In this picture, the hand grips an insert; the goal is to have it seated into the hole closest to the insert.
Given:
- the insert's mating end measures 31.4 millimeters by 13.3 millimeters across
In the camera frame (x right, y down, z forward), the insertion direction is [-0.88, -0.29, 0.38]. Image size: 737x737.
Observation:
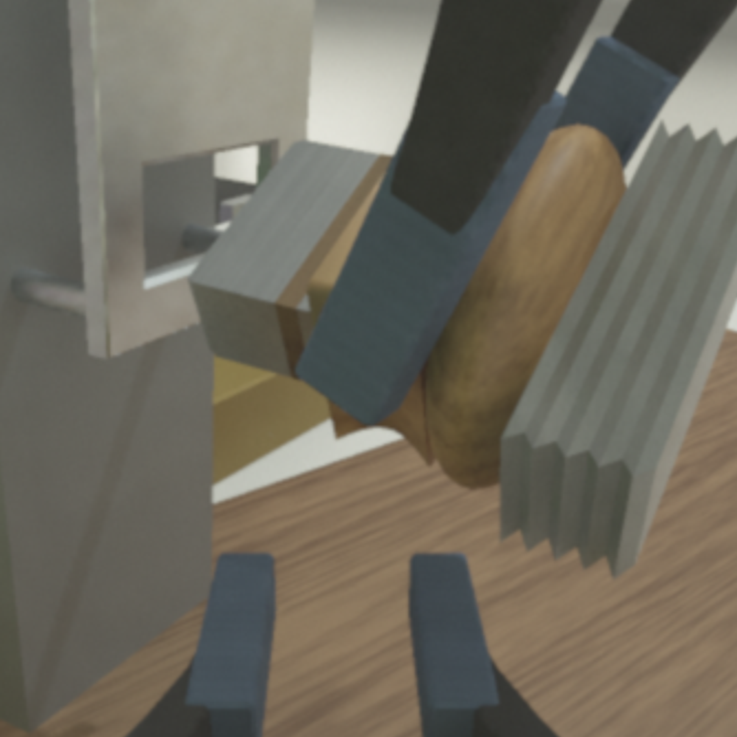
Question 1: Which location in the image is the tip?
(251, 244)

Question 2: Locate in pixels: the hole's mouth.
(216, 208)

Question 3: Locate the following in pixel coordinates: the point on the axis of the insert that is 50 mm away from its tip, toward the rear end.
(598, 324)

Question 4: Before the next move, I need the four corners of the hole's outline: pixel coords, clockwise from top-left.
(146, 167), (276, 144), (272, 241), (148, 281)

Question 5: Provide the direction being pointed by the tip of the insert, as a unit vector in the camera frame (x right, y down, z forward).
[-0.89, -0.30, 0.34]

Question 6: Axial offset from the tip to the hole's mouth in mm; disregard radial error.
12.6 mm

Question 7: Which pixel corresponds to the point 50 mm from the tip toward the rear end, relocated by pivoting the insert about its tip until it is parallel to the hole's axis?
(596, 316)

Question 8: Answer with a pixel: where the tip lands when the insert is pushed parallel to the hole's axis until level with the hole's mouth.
(178, 229)

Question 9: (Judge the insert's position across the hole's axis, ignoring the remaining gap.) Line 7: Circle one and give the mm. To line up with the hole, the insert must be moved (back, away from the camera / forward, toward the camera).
Back, away from the camera, 8.8 mm

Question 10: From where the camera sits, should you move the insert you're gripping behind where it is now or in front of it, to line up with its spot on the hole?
Behind

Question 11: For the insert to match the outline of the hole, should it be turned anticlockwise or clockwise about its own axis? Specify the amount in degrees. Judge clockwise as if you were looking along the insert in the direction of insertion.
clockwise, 28°

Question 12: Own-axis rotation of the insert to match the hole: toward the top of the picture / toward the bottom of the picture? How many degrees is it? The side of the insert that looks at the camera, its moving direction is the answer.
up, 28°

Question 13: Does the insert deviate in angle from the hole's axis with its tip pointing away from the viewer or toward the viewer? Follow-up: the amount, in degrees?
toward, 3°

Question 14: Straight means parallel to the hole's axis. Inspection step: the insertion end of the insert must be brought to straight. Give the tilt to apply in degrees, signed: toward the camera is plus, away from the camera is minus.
-3°

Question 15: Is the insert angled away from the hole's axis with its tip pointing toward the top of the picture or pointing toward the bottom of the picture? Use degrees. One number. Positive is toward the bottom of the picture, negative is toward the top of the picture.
-1

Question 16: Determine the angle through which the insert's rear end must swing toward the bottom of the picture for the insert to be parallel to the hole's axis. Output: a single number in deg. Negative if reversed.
-1

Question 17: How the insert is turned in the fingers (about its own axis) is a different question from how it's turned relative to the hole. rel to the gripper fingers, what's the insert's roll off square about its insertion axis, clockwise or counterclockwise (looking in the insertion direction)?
counterclockwise

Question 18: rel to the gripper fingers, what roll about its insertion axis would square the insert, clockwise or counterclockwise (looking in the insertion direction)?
clockwise

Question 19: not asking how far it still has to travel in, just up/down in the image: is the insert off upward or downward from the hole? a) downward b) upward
a

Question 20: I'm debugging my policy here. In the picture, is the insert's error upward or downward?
Downward

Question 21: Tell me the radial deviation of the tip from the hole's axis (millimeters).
9.6 mm
